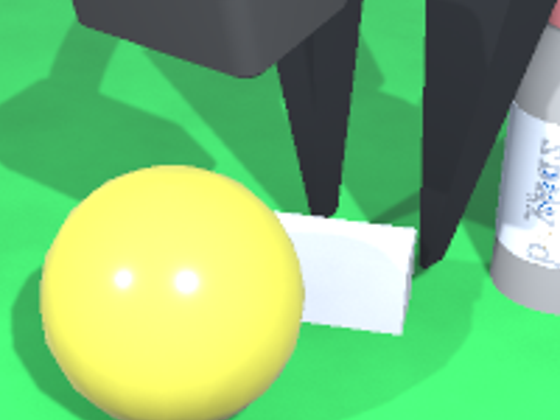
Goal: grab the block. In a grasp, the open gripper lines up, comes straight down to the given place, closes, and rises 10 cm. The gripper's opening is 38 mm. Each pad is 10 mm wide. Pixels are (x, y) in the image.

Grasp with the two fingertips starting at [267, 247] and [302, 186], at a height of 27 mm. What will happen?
The fingers miss it, and close on air.
